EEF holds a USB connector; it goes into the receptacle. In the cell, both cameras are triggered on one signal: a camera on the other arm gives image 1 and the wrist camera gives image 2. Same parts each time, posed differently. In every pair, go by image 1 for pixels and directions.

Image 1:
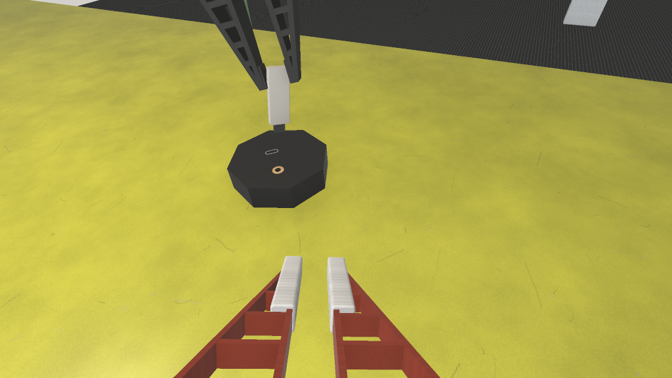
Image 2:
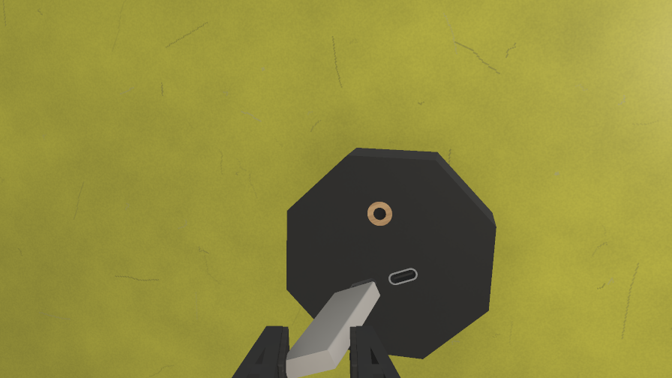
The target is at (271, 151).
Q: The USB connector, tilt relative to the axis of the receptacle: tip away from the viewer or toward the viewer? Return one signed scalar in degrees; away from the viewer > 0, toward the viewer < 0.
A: -1.3
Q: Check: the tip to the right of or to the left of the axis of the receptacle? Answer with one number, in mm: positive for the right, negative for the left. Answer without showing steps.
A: 8.4
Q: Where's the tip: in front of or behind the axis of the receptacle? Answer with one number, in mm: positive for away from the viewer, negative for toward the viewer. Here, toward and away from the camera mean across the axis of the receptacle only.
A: -7.4
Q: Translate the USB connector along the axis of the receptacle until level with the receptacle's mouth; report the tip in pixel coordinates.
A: (284, 155)

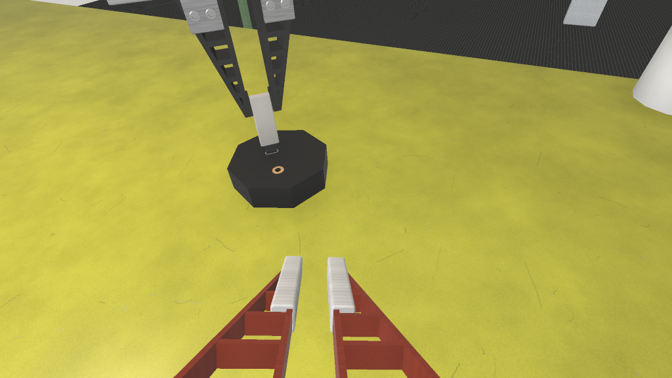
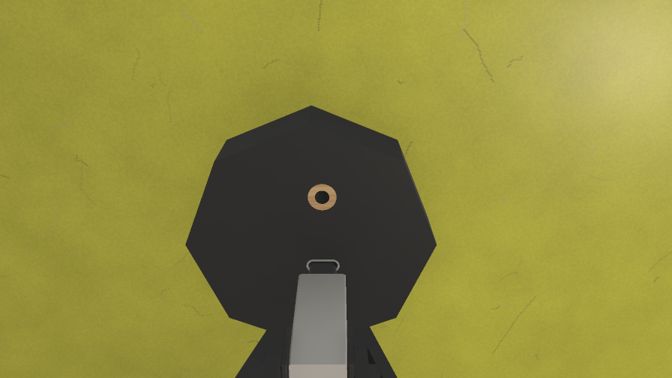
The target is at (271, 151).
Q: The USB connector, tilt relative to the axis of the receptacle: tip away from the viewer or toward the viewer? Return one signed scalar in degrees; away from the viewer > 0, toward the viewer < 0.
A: 0.0
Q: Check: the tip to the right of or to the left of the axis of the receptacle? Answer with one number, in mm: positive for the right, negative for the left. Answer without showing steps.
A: 0.0
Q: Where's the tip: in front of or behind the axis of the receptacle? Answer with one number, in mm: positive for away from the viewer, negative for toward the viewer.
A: 0.0
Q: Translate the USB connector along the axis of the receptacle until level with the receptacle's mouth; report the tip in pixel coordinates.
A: (271, 151)

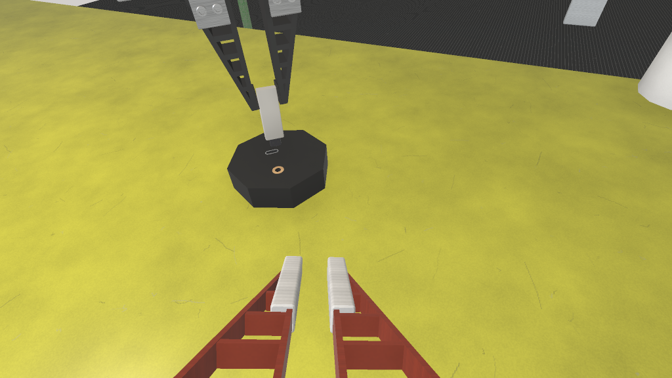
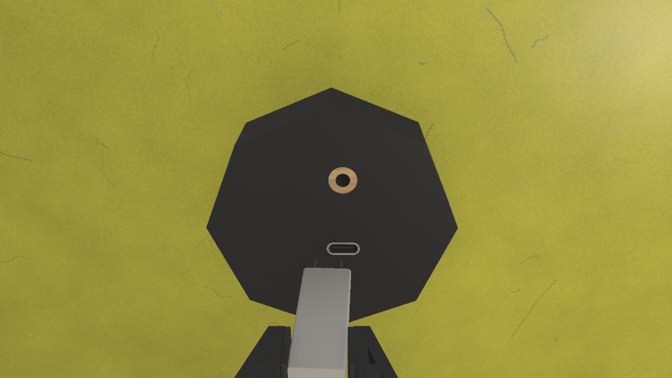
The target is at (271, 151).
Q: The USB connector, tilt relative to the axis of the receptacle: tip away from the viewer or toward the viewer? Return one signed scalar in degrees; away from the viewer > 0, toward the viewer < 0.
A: -2.9
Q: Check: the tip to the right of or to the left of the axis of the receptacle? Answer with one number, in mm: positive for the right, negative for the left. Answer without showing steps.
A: 4.2
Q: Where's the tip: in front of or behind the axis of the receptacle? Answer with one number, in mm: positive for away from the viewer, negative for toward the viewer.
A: 2.2
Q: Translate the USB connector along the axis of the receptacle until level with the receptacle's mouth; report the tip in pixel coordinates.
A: (276, 149)
